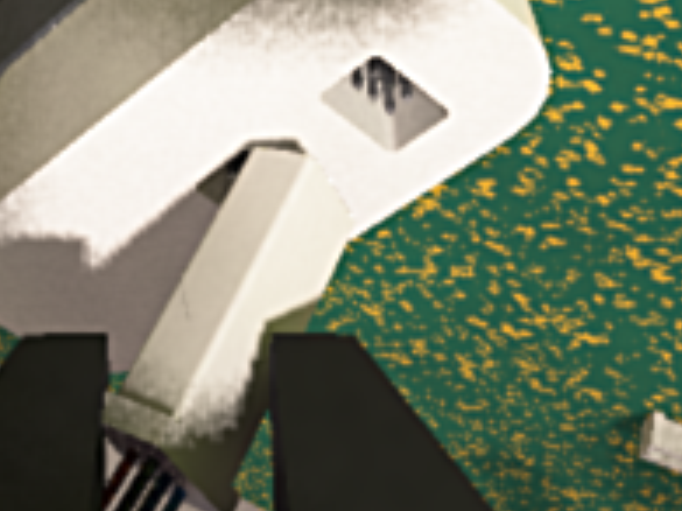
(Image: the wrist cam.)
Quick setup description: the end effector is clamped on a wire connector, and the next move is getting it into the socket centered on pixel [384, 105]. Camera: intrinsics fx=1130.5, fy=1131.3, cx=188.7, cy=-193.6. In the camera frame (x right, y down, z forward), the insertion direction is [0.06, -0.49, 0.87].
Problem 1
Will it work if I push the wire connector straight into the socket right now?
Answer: Not yet. Tilt the wire connector's back end 28.1 deg right and 12.6 deg closer to the camera, pivoting on its tip. Twist it 19.7 deg counterclockwise, as seen from its back end. Move the wire connector 7.2 mm right and 5.1 mm closer to the camera. Then guide it straight in.
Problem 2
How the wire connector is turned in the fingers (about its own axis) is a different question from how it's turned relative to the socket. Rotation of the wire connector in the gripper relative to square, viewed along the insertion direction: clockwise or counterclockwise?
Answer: Counterclockwise
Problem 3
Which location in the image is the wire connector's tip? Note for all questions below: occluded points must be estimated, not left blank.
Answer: (305, 182)
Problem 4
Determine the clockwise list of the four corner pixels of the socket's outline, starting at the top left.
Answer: (315, 97), (376, 52), (454, 113), (392, 155)
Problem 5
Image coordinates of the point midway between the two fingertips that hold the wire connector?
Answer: (189, 350)
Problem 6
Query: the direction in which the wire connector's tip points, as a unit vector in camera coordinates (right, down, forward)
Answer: [0.49, -0.63, 0.60]
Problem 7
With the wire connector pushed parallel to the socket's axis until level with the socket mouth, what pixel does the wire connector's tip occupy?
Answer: (304, 153)
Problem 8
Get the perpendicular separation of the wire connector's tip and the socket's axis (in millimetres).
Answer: 8.8 mm
